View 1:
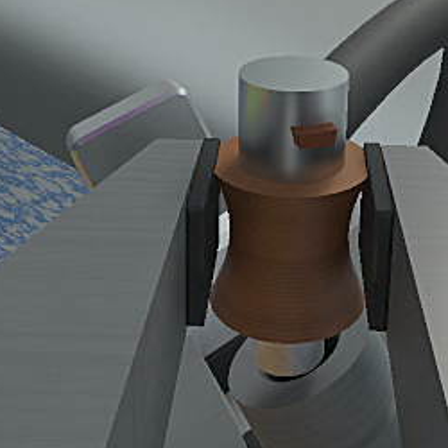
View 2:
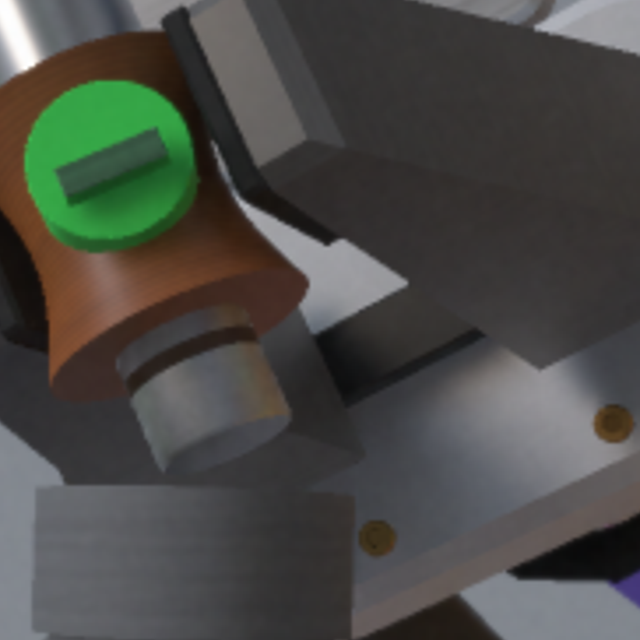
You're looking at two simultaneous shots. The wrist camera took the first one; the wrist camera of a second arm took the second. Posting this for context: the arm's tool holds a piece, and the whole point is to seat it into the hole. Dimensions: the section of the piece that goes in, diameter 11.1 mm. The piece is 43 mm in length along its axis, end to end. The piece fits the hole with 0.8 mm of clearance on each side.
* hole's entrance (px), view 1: (298, 347)
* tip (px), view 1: (285, 352)
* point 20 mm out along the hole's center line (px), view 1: (242, 241)
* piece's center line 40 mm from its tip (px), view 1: (293, 92)
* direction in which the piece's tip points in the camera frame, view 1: [-0.03, 0.96, 0.26]
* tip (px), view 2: (227, 445)
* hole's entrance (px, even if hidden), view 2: (195, 492)
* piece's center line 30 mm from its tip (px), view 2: (82, 113)
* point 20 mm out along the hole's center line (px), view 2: (202, 225)
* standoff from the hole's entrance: 4 mm
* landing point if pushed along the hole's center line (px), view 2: (226, 496)
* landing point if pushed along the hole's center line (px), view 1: (297, 373)

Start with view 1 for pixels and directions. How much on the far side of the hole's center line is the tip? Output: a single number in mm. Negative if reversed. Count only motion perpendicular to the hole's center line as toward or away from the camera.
-5

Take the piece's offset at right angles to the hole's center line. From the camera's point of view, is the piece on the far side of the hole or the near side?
The near side

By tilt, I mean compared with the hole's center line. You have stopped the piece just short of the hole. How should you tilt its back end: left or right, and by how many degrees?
Left, 25°

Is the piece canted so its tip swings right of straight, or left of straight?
Left

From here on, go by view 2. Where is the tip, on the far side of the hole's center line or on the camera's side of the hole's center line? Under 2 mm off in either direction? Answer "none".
far side

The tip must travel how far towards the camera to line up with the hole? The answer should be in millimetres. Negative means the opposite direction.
+5
